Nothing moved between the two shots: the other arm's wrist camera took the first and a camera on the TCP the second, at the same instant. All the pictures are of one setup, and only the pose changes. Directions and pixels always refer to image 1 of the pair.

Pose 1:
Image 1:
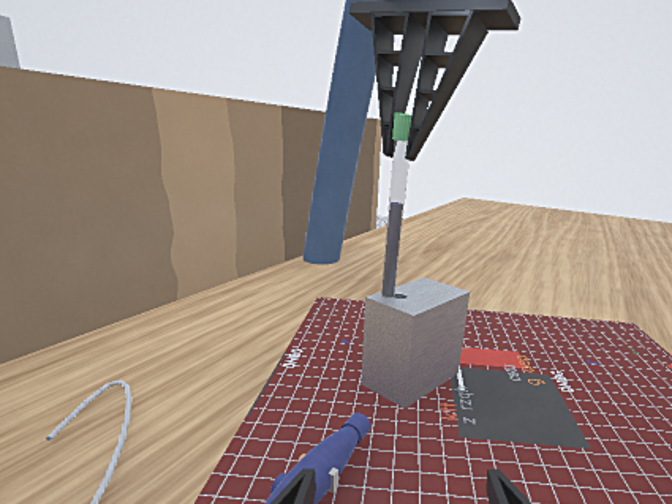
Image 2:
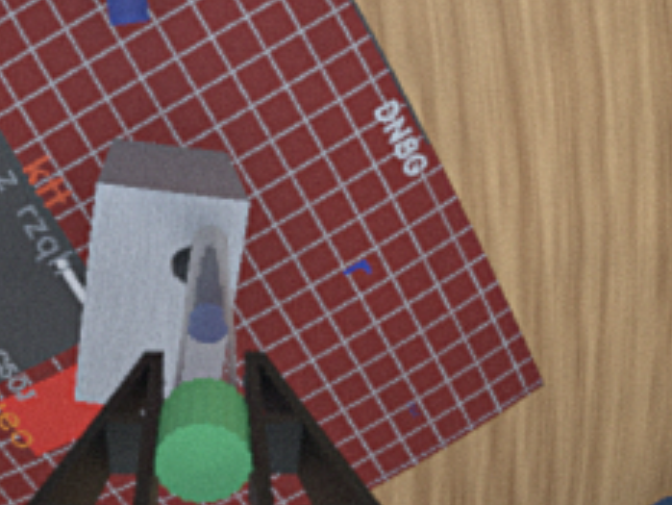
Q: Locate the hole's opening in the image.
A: [399, 295]

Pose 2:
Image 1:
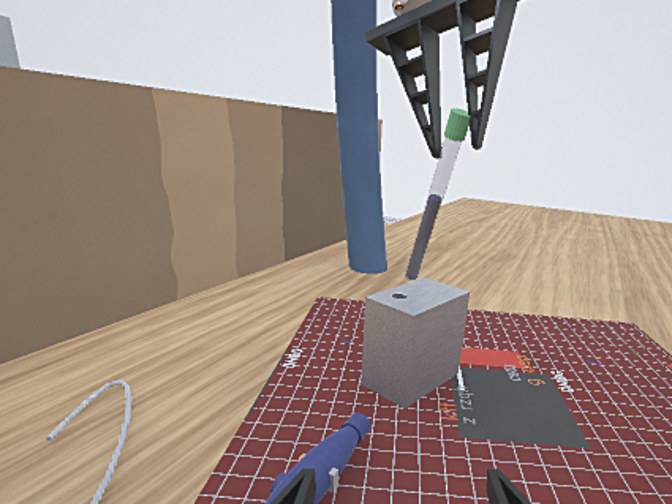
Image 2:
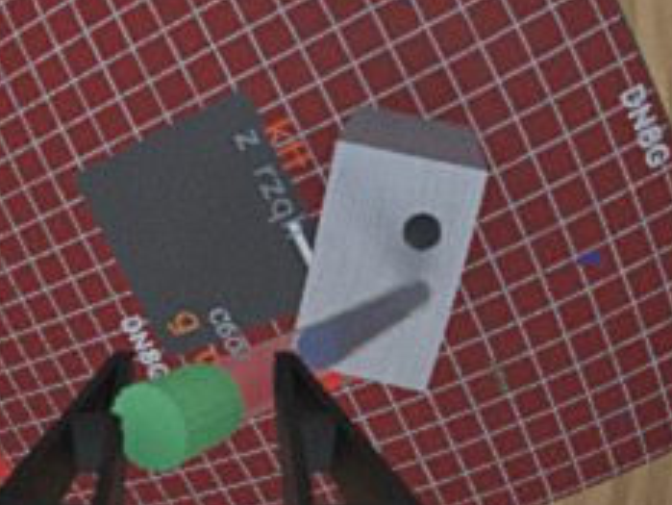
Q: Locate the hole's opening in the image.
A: [399, 295]

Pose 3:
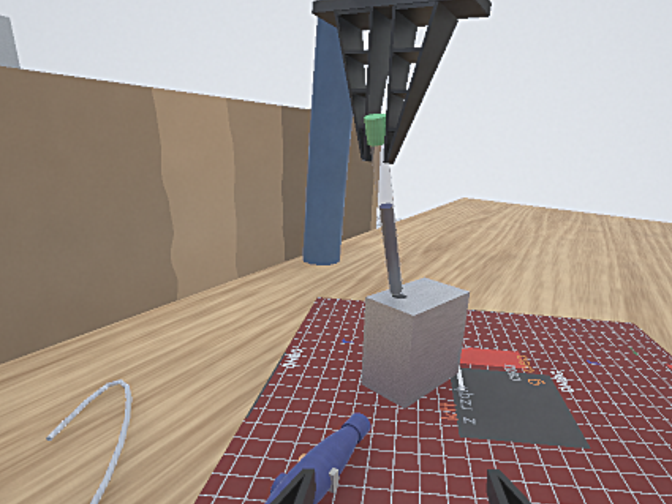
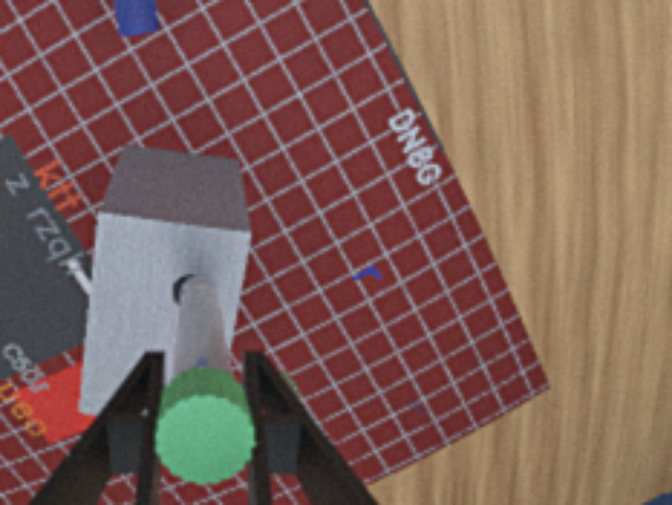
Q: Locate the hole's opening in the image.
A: [399, 295]

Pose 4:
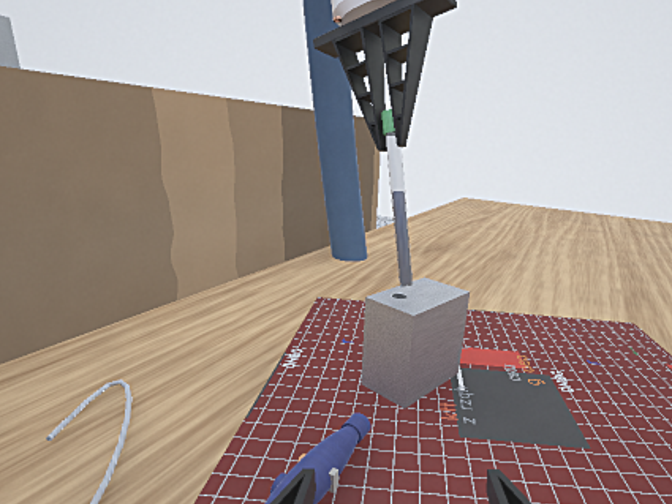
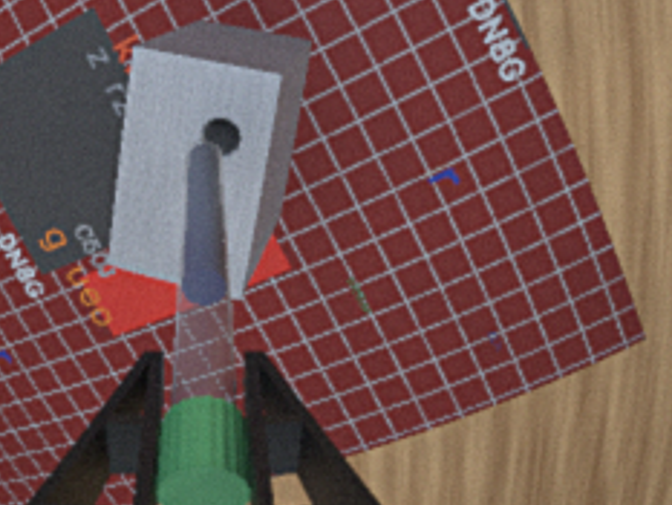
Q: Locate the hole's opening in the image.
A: [399, 295]
